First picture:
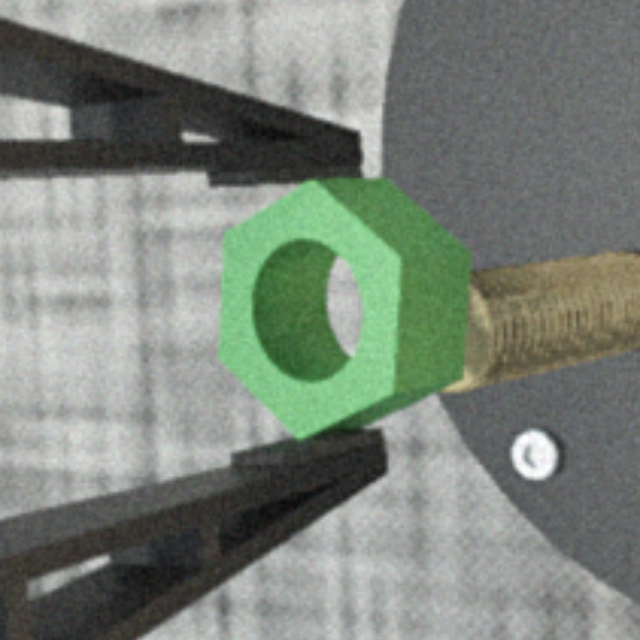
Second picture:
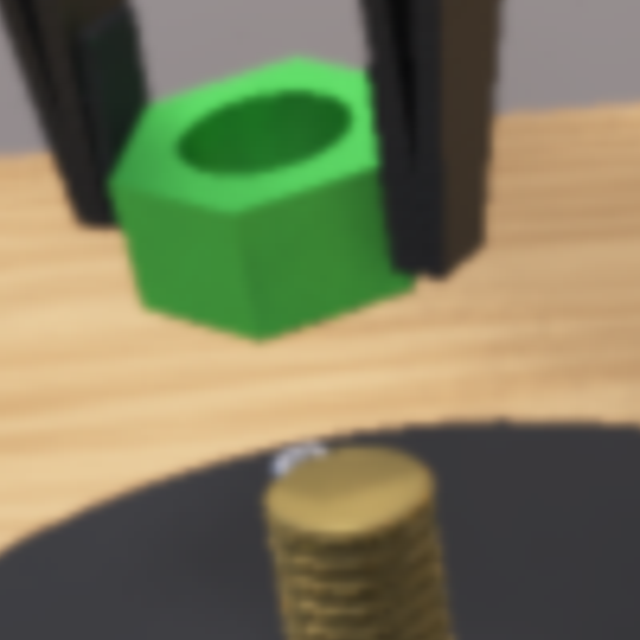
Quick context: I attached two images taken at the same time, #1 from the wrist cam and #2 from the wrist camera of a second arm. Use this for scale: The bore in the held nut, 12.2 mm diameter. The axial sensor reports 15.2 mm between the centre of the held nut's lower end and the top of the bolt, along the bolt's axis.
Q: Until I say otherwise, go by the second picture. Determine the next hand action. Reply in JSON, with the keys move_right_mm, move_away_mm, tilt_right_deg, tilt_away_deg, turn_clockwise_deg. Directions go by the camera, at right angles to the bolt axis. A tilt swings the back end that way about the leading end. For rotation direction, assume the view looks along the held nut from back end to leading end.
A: {"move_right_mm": 1.5, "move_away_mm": -5.2, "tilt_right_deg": 3, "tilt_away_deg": 3, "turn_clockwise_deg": 0}

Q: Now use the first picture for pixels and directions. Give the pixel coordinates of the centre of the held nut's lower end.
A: (380, 302)

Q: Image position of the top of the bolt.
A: (441, 334)

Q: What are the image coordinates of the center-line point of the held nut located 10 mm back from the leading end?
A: (307, 310)

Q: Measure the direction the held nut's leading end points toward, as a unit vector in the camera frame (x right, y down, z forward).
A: [0.59, -0.08, 0.80]

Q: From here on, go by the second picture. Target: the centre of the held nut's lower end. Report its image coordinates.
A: (292, 262)

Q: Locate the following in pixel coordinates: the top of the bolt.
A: (347, 485)

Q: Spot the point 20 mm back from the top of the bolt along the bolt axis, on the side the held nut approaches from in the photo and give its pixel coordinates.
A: (310, 227)

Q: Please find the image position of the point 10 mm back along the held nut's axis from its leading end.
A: (265, 134)

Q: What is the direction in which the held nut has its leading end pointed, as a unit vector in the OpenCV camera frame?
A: [0.12, 0.81, 0.58]

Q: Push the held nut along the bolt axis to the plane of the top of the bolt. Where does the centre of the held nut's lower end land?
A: (320, 453)

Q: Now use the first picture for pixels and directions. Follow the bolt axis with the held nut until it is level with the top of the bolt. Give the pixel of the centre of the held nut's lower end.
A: (468, 289)
